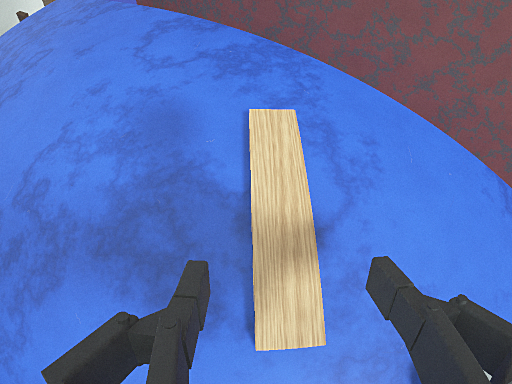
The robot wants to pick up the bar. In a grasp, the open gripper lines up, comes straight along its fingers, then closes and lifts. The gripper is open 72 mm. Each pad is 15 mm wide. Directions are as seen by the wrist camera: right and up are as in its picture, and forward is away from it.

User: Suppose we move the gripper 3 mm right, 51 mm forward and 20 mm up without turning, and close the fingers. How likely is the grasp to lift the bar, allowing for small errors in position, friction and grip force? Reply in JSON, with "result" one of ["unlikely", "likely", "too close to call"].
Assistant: {"result": "too close to call"}

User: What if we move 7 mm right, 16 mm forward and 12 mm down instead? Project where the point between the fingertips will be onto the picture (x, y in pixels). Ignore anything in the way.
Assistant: (301, 290)

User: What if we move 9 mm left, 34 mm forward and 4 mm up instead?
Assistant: (268, 252)

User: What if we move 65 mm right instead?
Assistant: (419, 267)

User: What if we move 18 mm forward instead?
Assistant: (288, 266)

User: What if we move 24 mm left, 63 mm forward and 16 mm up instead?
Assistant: (243, 224)

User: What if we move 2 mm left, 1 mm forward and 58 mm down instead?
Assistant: (283, 378)

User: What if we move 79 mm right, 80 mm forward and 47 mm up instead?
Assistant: (377, 179)

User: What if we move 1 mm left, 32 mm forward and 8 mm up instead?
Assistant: (283, 244)
